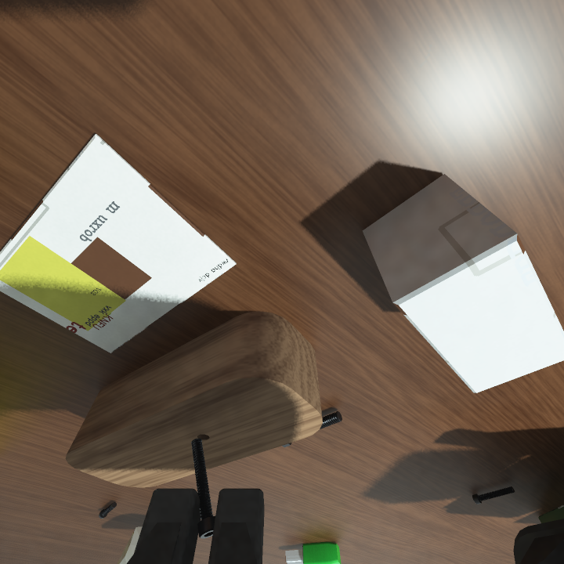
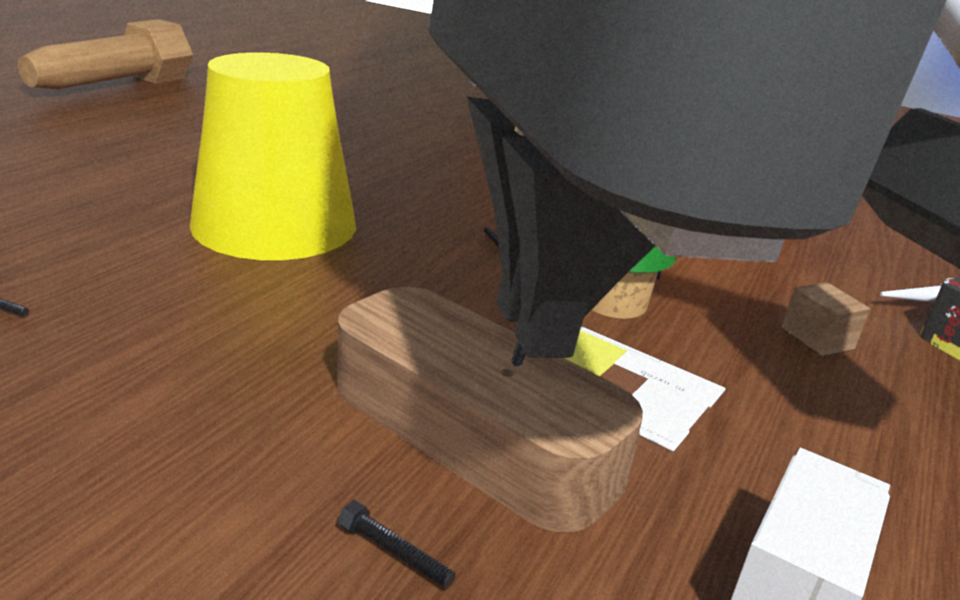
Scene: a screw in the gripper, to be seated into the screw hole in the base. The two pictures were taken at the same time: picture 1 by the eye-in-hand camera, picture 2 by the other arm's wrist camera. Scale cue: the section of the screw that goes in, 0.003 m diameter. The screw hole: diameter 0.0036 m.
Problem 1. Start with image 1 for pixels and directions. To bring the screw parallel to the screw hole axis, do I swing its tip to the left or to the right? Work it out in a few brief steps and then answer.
Tip at (196, 440)
20 mm back along its center line: (207, 522)
If it were straight, that would be at (177, 528)
The difference has a component of 28.4 px to the right
At about 4.31 px/mm, that's 28.4 / 4.31 = 6.6 mm
Its tail end leans asin(6.6 / 20) = 19° that way, so its tip points to the left
Answer: Right

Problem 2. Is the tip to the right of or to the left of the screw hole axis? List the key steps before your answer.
Tip at (196, 440), screw hole at (203, 437)
Gap along the axis ≈ 2.2 mm
Pushed straight in, it lands at (198, 432)
Its miss has a component of 6.0 px to the left
Scale that way ≈ 3.47 px/mm
Offset = 6.0 / 3.47 = 1.7 mm
Answer: Left

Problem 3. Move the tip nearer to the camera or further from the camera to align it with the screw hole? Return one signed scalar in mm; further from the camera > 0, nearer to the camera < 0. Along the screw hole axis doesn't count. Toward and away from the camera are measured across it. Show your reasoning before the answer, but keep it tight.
Image 1: tip at (196, 440), screw hole at (203, 437)
Image 2: tip at (516, 362), screw hole at (507, 372)
Let g be the gap along the axis, d the offset away from image 1's camera, and s the offset to the right in image 1
s ≈ -1.7 mm
In image 1 it looks 1.1 mm out along the axis: 0.91 g + 0.41 d = 1.1
In image 2 it looks 2.0 mm across the axis (right is positive): -0.99 d + 0.11 s = 2.0
Solving: g = 2.2 mm, d = -2.2 mm
Answer: 2.2

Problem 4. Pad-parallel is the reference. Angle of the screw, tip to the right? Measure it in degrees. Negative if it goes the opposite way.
-20
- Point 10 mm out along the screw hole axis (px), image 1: (195, 474)
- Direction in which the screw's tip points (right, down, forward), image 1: [-0.34, -0.59, 0.74]
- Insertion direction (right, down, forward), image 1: [0.00, -0.62, 0.79]
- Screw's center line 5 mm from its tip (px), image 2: (520, 350)
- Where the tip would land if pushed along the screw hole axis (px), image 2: (515, 369)

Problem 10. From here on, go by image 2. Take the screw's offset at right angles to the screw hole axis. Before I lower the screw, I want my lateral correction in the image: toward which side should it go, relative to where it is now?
The left.

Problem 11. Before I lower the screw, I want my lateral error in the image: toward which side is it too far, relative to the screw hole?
The right.
